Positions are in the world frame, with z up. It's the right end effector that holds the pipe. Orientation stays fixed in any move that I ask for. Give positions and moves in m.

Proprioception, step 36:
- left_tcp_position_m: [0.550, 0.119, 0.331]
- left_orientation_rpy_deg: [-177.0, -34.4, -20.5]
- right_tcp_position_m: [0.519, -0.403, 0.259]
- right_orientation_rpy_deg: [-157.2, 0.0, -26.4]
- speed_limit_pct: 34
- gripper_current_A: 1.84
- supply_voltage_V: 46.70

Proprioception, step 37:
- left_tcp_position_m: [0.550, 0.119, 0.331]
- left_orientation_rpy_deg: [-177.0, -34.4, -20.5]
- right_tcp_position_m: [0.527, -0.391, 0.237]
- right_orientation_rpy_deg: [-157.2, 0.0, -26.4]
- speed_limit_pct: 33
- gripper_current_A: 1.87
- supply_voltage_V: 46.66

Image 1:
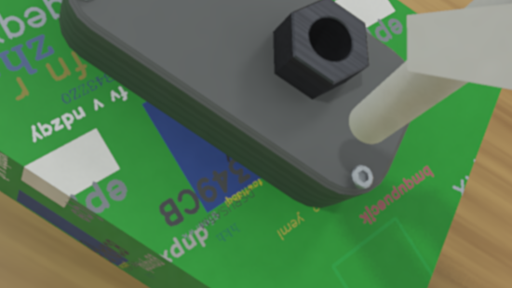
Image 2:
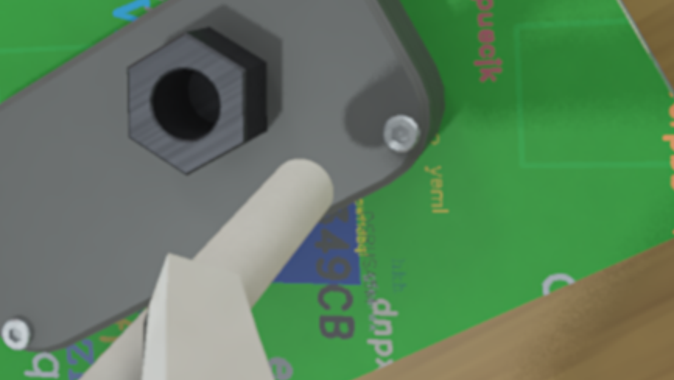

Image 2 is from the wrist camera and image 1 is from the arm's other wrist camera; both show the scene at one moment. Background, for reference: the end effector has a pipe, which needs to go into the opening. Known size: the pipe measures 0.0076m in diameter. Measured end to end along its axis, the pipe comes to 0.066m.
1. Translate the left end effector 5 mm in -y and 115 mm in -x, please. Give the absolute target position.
[0.435, 0.114, 0.331]
